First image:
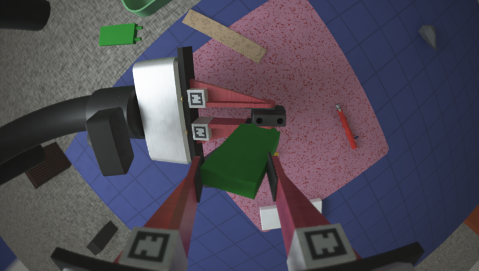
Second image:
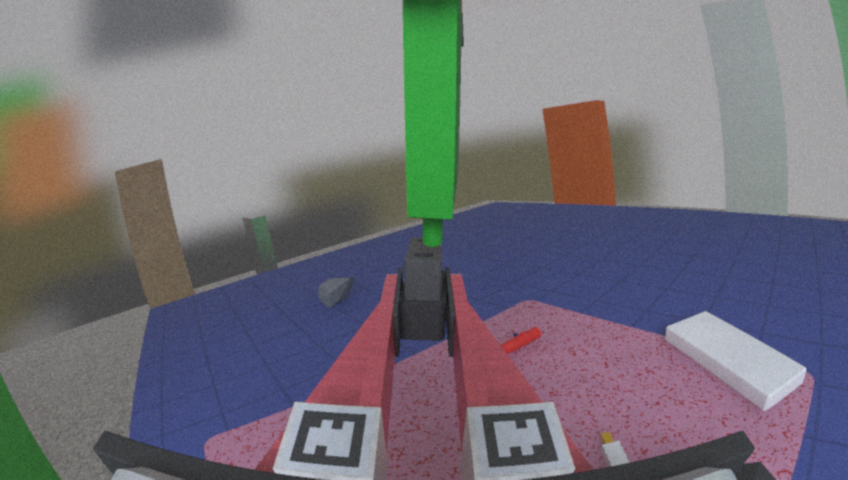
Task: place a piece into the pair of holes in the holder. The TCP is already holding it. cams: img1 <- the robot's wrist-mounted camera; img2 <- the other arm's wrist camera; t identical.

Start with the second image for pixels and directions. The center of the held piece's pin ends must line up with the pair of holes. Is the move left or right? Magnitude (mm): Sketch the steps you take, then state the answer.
Tip at (435, 227), pair of holes at (424, 247)
Gap along the axis ≈ 7.6 mm
Pushed straight in, it lands at (435, 252)
Its miss has a component of 10.6 px right
Scale that way ≈ 3.33 px/mm
Offset = 10.6 / 3.33 = 3.2 mm
So: 3.2 mm left

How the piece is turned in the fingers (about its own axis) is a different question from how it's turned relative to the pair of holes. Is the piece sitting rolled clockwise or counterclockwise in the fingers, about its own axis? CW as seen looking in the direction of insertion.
clockwise

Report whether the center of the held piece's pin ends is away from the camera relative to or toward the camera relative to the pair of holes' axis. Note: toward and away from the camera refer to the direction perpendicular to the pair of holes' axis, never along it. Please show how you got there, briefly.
The second image: tip at (435, 227), pair of holes at (424, 247)
The first image: tip at (263, 128), pair of holes at (269, 121)
Let g be the gap along the axis, d the offset away from the second image's camera, and s the offset to the right in the second image
s ≈ 3.2 mm
In the second image it looks 5.9 mm out along the axis: 0.97 g + 0.25 d = 5.9
In the first image it looks -6.5 mm across the axis (right is positive): 0.96 d - 0.27 s = -6.5
Solving: g = 7.6 mm, d = -5.9 mm
So: toward

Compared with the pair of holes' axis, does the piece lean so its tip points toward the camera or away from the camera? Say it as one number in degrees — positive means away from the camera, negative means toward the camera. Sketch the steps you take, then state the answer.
If it were straight, the piece would be seen about 79° from end-on
It's seen about 60° from end-on
Its tail end leans 79 - 60 = 19° toward the camera, so its tip points away from the camera
So: 19

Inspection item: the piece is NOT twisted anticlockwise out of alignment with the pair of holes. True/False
True

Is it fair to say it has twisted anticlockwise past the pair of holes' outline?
No

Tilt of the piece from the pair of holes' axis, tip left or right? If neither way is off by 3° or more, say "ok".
ok

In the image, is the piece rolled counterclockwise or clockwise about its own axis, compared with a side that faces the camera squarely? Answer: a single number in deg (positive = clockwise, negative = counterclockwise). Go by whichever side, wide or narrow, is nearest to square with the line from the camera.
5
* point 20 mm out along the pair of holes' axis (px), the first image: (272, 130)
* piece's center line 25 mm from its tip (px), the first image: (254, 141)
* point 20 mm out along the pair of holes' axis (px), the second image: (425, 182)
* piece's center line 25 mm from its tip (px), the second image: (436, 143)
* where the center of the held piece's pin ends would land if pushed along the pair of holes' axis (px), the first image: (262, 124)
